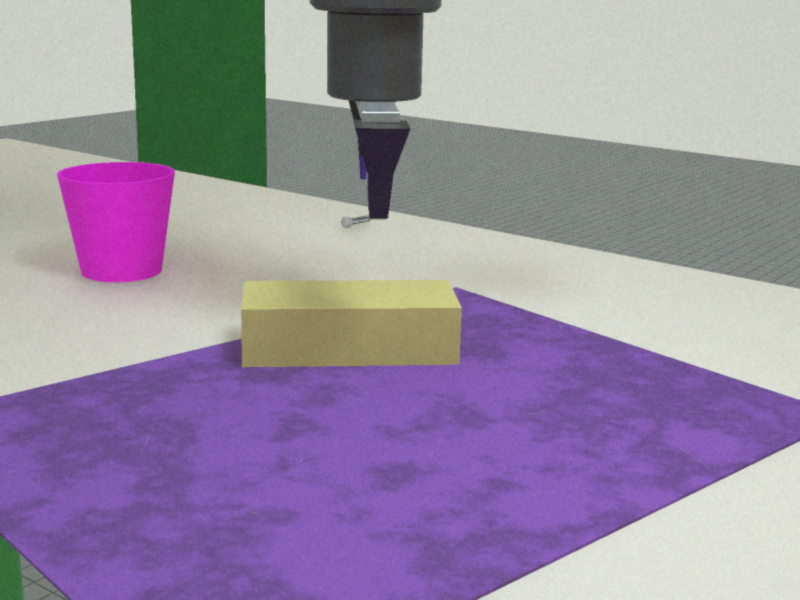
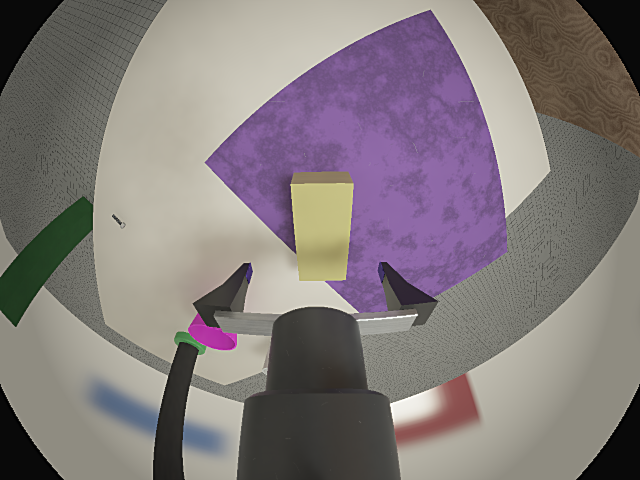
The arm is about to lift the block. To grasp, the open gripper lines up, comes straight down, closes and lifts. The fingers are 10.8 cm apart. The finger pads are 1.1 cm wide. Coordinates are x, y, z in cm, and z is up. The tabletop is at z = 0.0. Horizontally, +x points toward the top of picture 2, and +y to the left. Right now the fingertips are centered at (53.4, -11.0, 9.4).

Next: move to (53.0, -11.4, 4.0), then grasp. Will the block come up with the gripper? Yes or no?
No

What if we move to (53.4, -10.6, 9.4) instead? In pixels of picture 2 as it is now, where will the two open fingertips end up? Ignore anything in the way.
(247, 266) and (373, 266)

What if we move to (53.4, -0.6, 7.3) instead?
(167, 251) and (260, 252)

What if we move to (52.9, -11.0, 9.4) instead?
(253, 270) and (377, 269)

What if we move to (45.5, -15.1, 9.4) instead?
(303, 319) and (399, 315)

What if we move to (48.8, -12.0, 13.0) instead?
(266, 332) and (387, 329)

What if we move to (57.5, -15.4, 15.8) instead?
(294, 294) and (478, 282)

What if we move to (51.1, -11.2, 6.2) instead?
(264, 262) and (369, 261)

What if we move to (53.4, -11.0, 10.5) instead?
(249, 275) and (381, 274)
